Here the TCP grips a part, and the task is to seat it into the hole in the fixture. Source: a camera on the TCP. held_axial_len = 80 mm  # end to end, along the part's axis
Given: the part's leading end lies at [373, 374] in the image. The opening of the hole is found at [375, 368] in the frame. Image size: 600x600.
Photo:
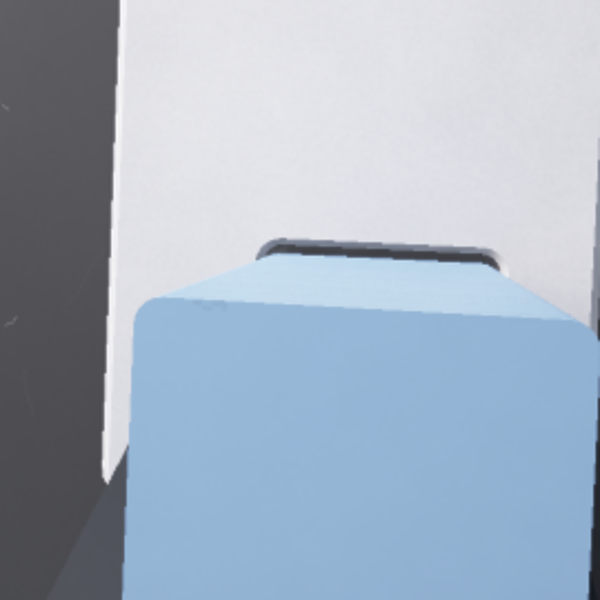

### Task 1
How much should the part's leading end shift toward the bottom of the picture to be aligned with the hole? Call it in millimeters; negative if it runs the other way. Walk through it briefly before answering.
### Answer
Tip at [373, 374], hole at [375, 368]
Gap along the axis ≈ 3.5 mm
Pushed straight in, it lands at [373, 370]
Its miss has a component of 2.4 px toward the bottom of the picture
Scale that way ≈ 6.5 px/mm
Offset = 2.4 / 6.5 = 0.4 mm
=> -0.4
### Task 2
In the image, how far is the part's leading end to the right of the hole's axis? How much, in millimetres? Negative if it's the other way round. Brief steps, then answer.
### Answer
Tip at [373, 374], hole at [375, 368]
Gap along the axis ≈ 3.5 mm
Pushed straight in, it lands at [373, 370]
Its miss has a component of 1.3 px to the left
Scale that way ≈ 6.58 px/mm
Offset = 1.3 / 6.58 = 0.2 mm
=> -0.2
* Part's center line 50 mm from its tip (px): [362, 449]
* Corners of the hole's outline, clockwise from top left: [262, 243], [503, 255], [491, 496], [252, 476]
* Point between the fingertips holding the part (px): [362, 390]
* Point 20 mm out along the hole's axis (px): [372, 390]
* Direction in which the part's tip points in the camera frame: [0.15, -0.02, 0.99]
